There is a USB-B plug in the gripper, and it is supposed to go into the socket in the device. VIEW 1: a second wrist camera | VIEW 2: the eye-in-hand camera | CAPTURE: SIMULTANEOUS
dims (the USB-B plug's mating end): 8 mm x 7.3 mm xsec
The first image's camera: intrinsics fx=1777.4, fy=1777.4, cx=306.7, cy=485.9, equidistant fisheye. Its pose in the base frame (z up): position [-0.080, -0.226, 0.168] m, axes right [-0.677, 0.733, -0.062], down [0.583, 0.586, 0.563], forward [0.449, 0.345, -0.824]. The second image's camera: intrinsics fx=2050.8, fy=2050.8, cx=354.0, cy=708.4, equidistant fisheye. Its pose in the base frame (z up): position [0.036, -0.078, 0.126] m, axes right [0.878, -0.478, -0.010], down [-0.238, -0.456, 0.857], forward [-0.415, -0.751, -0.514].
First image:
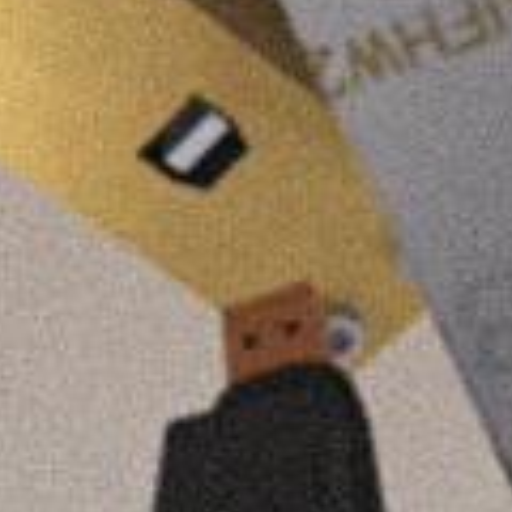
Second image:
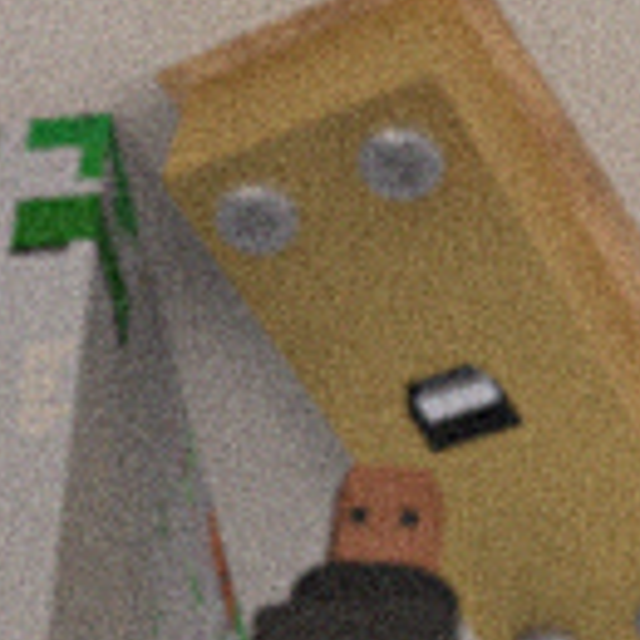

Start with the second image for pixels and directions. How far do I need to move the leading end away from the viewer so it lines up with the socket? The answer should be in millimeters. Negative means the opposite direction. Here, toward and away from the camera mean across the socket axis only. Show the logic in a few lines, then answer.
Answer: The second image: leading end at (390, 501), socket at (458, 407)
The first image: leading end at (280, 323), socket at (197, 147)
Let g be the gap along the axis, d the offset away from the second image's camera, and s the offset to the right in the second image
s ≈ -4.4 mm
In the second image it looks 7.3 mm out along the axis: 0.66 g + 0.75 d + 0.01 s = 7.3
In the first image it looks 15.2 mm out along the axis: 0.51 g - 0.83 d + 0.23 s = 15.2
Solving: g = 19.6 mm, d = -7.5 mm
Answer: 7.5
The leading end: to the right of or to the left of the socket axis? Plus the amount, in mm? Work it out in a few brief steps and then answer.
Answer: Leading end at (390, 501), socket at (458, 407)
Gap along the axis ≈ 19.7 mm
Pushed straight in, it lands at (412, 331)
Its miss has a component of 54.4 px to the left
Scale that way ≈ 12.43 px/mm
Offset = 54.4 / 12.43 = 4.4 mm
Answer: left, 4.4 mm
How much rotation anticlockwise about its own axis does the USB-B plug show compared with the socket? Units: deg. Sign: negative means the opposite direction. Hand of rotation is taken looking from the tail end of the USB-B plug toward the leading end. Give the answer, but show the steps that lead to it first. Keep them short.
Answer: Across its leading end, its midline runs from (335, 498) to (445, 505)
Matched to the socket, that would run from (341, 517) to (439, 485)
So it's rolled about 28° clockwise
Answer: -28
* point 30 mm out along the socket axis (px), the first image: (208, 345)
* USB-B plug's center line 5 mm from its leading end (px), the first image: (284, 361)
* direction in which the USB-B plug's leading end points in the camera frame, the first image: [-0.09, -0.69, 0.72]
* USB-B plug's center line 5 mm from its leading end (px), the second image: (384, 548)
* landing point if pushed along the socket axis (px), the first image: (266, 198)
